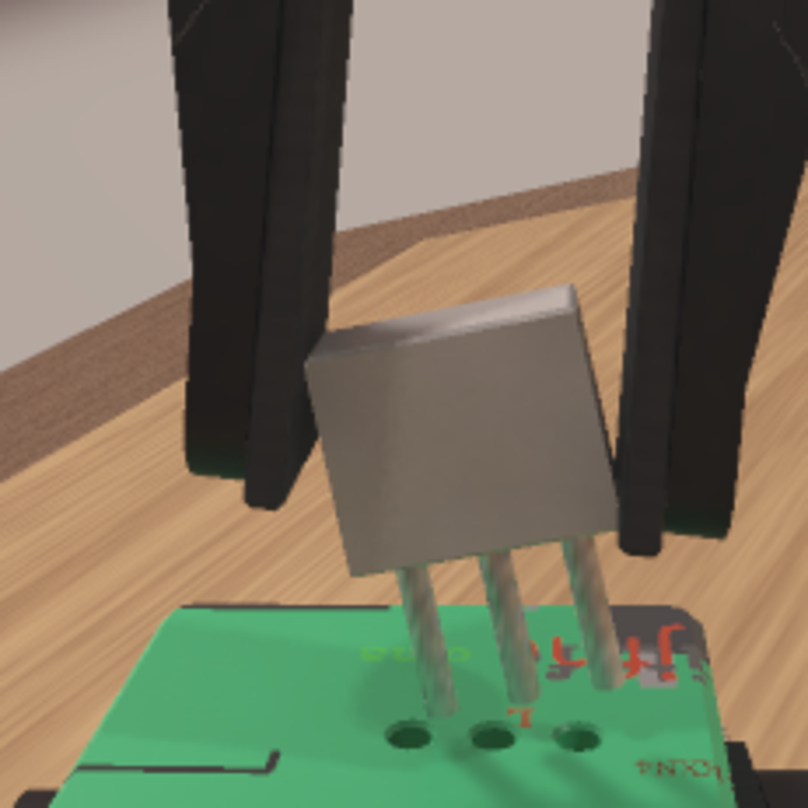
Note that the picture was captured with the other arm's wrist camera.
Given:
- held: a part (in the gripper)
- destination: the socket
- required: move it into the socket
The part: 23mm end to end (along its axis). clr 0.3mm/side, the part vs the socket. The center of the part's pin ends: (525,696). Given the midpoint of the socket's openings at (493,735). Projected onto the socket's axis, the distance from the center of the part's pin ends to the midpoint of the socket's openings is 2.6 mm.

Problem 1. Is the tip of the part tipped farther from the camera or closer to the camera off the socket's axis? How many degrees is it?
1 deg closer
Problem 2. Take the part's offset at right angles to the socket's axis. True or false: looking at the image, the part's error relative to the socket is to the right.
True
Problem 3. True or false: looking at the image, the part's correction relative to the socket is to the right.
False
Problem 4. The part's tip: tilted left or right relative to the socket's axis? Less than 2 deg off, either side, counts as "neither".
Right
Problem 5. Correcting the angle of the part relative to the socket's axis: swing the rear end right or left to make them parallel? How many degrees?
10 deg right
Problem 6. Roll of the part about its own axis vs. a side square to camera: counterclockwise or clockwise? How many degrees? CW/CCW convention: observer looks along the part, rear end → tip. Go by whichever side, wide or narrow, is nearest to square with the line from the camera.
9 deg clockwise
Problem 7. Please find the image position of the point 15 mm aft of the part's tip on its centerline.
(470,449)
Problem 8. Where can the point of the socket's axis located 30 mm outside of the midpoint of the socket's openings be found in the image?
(471,236)
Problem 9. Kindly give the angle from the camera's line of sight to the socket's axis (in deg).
61
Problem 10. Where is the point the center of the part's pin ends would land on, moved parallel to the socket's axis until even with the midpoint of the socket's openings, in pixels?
(527,740)
